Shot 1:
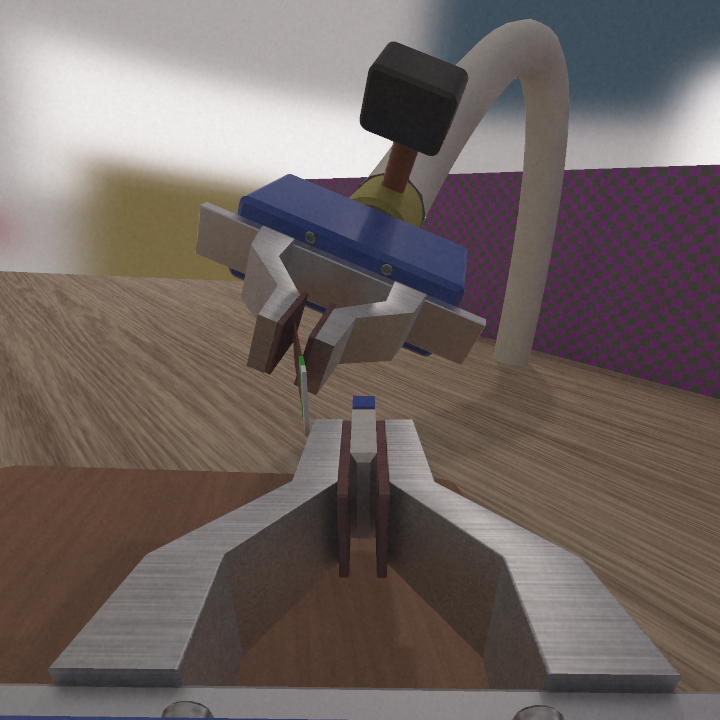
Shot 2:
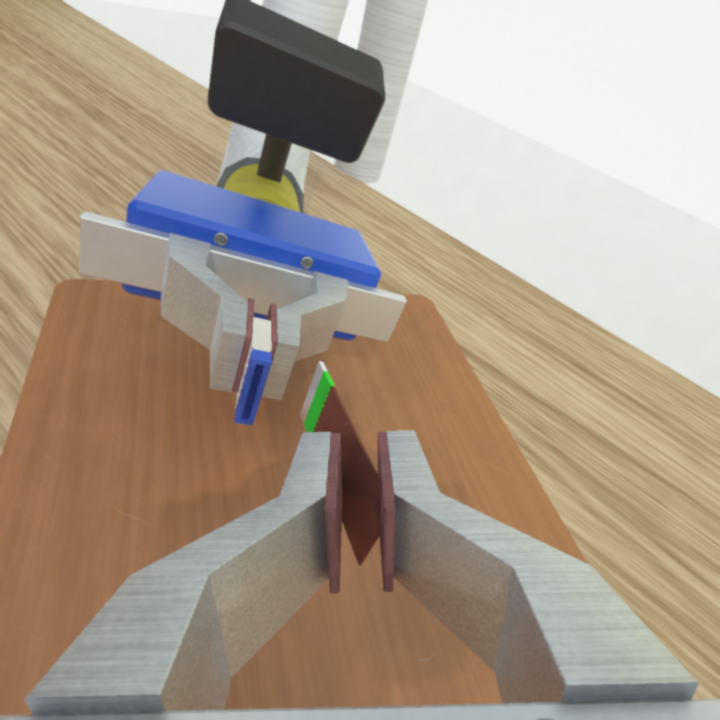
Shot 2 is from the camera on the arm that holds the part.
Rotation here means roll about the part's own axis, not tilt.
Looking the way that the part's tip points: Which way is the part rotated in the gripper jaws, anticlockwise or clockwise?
clockwise
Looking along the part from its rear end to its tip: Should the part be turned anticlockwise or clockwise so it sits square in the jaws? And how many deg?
anticlockwise, 22°
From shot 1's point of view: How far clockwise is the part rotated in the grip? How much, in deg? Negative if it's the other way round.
-22
